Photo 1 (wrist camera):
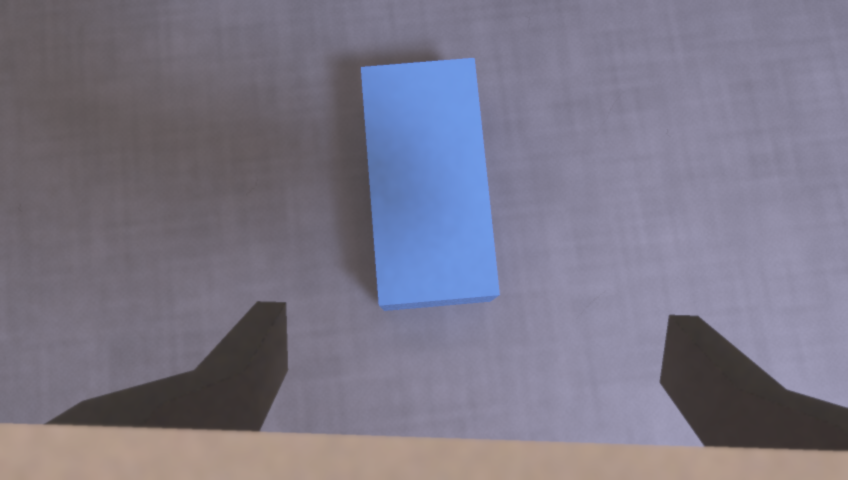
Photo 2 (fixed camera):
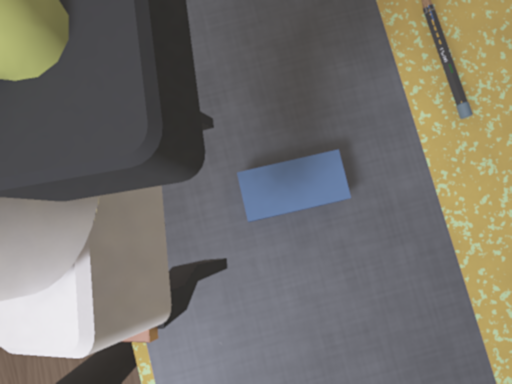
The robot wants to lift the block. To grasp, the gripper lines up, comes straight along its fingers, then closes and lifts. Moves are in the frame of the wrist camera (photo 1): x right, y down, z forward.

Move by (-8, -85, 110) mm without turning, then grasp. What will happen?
The fingers miss it, and close on air.

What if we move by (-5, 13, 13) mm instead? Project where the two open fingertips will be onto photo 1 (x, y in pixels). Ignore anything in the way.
(278, 390) and (621, 401)
